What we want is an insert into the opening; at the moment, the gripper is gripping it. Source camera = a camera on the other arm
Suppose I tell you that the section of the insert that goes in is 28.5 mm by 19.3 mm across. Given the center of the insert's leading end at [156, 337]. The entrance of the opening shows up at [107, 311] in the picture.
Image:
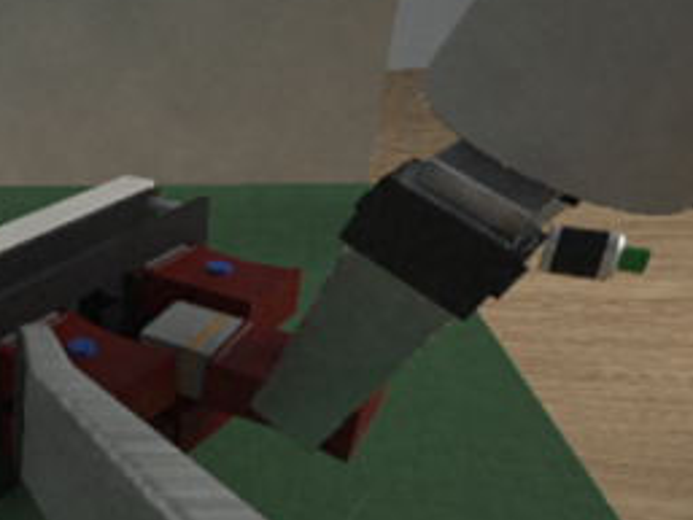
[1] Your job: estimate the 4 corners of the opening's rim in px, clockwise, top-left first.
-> [79, 300], [132, 272], [132, 321], [81, 351]
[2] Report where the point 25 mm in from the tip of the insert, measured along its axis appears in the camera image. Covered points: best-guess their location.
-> [220, 359]
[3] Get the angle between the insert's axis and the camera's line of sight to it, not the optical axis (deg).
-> 69
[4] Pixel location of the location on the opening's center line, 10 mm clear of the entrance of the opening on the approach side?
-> [127, 318]
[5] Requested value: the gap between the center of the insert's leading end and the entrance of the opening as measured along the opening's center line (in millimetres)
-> 24
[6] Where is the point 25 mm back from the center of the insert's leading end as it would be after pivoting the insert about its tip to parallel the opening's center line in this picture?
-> [215, 359]
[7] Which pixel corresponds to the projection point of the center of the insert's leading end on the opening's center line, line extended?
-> [157, 329]
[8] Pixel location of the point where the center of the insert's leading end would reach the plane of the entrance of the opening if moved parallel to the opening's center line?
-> [107, 319]
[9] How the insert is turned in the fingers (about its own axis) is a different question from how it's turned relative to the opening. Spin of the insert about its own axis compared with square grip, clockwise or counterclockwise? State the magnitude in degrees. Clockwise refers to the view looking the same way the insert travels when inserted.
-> 1° clockwise
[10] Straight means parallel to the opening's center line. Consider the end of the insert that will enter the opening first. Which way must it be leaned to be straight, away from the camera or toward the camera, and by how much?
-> Away from the camera, 9°
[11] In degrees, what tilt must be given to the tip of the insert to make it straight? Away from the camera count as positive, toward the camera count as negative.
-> +9°
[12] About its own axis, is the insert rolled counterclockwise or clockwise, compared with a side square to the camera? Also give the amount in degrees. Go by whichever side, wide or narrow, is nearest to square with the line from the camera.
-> 34° counterclockwise
